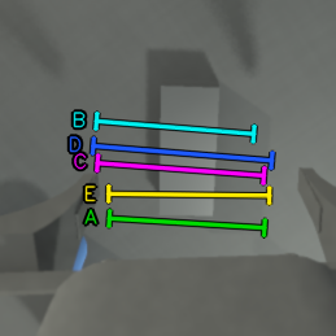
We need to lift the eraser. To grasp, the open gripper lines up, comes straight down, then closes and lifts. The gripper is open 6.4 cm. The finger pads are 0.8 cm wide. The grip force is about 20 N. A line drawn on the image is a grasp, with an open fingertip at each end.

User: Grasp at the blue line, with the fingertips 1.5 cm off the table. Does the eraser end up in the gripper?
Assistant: No.
